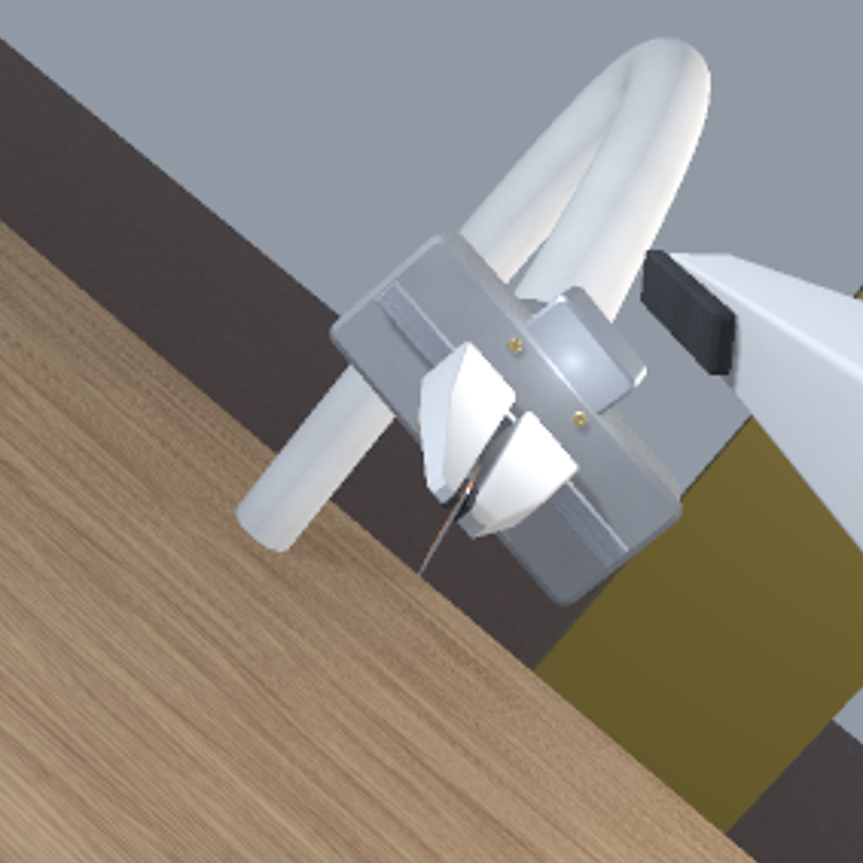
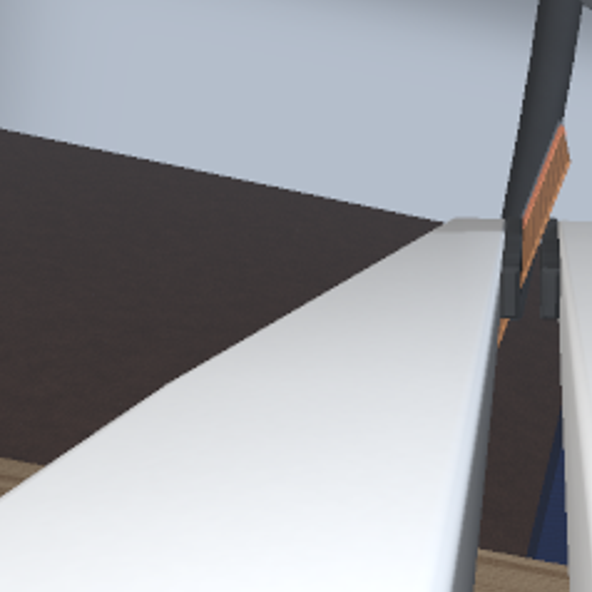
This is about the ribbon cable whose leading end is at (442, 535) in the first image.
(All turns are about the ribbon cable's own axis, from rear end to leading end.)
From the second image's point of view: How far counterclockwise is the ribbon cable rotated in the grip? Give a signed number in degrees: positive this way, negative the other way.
-19
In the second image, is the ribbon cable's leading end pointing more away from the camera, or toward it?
away
